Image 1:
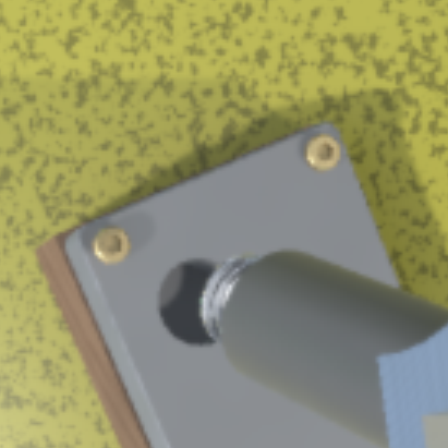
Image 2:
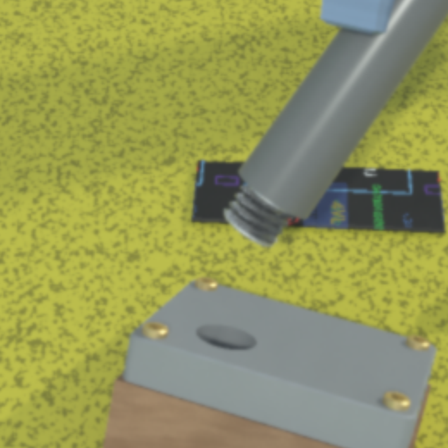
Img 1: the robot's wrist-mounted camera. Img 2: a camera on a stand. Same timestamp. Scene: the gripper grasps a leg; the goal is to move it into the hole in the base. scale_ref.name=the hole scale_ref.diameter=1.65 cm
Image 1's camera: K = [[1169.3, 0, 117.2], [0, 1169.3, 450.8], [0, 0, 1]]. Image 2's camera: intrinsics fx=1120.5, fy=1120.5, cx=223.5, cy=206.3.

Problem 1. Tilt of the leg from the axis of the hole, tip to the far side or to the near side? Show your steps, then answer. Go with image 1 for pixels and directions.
Tip at (240, 299)
30 mm back along its center line: (353, 351)
If it were straight, that would be at (309, 284)
The difference has a component of 36.1 px to the far side
At about 6.7 px/mm, that's 36.1 / 6.7 = 5.4 mm
Its back end leans asin(5.4 / 30) = 10° that way, so its tip points to the near side
Final answer: near side
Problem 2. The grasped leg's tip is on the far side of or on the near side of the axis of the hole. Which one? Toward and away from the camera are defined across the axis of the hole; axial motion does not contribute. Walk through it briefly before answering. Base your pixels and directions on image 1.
Image 1: tip at (240, 299), hole at (200, 302)
Image 2: tip at (247, 229), hole at (226, 336)
Let g be the gap along the axis, d the offset away from image 1's camera, and s the offset downward in image 1
s ≈ 1.1 mm
In image 1 it looks 6.4 mm out along the axis: 0.29 g + 0.96 d - 0.01 s = 6.4
In image 2 it looks 27.9 mm out along the axis: 0.93 g + 0.34 d - 0.15 s = 27.9
Solving: g = 31.2 mm, d = -2.7 mm
Final answer: near side
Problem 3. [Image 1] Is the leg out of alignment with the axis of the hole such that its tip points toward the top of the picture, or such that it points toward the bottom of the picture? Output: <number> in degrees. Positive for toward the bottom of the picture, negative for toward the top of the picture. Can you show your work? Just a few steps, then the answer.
Tip at (240, 299)
30 mm back along its center line: (353, 351)
If it were straight, that would be at (309, 284)
The difference has a component of 74.9 px toward the bottom of the picture
At about 7.15 px/mm, that's 74.9 / 7.15 = 10.5 mm
Its back end leans asin(10.5 / 30) = 20° that way, so its tip points toward the top of the picture
Final answer: -20
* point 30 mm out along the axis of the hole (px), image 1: (252, 289)
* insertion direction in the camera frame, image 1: [-0.22, -0.06, 0.97]
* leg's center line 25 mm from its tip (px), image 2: (303, 151)
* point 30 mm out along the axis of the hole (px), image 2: (247, 231)
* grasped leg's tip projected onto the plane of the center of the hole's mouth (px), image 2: (225, 341)
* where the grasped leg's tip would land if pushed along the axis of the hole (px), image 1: (187, 311)
